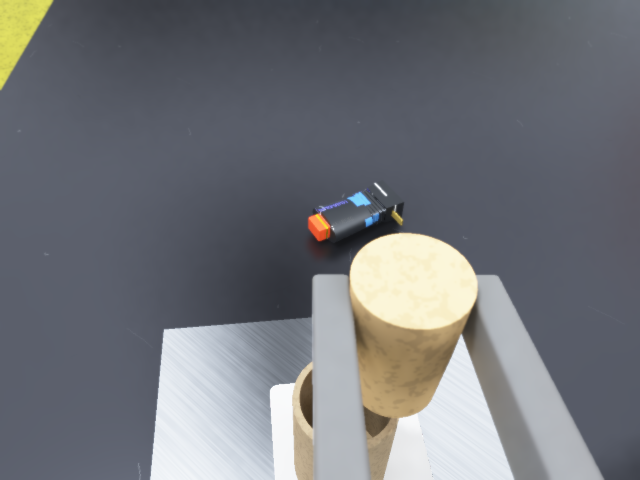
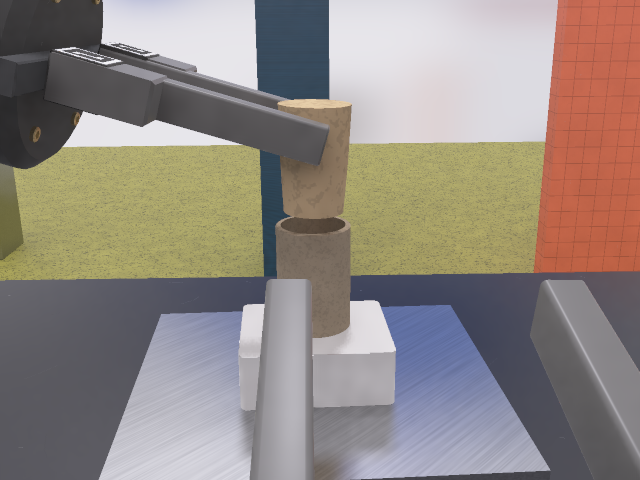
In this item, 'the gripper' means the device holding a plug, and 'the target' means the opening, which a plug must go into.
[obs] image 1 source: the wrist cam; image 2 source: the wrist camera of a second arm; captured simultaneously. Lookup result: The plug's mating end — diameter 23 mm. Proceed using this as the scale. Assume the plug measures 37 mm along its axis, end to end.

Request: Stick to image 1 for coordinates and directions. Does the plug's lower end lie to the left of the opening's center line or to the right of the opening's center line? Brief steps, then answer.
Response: Bottom at (392, 378), opening at (346, 397)
Gap along the axis ≈ 8.0 mm
Pushed straight in, it lands at (388, 394)
Its miss has a component of 41.0 px to the right
Scale that way ≈ 4.06 px/mm
Offset = 41.0 / 4.06 = 10.1 mm
Final answer: Right
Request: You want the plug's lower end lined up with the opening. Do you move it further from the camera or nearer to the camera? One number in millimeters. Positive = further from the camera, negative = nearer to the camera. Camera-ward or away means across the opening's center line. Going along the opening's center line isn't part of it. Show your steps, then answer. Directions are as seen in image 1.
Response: Image 1: bottom at (392, 378), opening at (346, 397)
Image 2: bottom at (313, 210), opening at (313, 224)
Let g be the gap along the axis, d the offset away from image 1's camera, and s the offset to the right in image 1
s ≈ 10.1 mm
In image 1 it looks 5.8 mm out along the axis: 0.47 g + 0.88 d - 0.06 s = 5.8
In image 2 it looks 4.7 mm out along the axis: 0.96 g - 0.08 d - 0.28 s = 4.7
Solving: g = 8.1 mm, d = 3.0 mm
Final answer: -3.0
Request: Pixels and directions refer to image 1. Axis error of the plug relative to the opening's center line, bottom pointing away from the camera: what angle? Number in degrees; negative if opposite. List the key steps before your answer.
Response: If it were straight, the plug would be seen about 31° from end-on
It's seen about 32° from end-on
Its top leans 32 - 31 = 1° further from the camera, so its bottom points nearer to the camera
Final answer: -1
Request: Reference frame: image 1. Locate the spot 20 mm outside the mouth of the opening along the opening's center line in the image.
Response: (351, 353)
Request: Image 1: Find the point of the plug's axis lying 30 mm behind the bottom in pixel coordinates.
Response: (408, 298)
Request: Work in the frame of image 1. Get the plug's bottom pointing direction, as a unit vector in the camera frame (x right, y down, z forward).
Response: [-0.02, 0.71, 0.71]
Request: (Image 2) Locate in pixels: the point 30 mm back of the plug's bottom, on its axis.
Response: (314, 123)
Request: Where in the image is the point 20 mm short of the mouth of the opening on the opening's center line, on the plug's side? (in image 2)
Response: (312, 170)
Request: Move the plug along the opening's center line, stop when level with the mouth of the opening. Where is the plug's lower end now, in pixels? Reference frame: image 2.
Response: (313, 232)
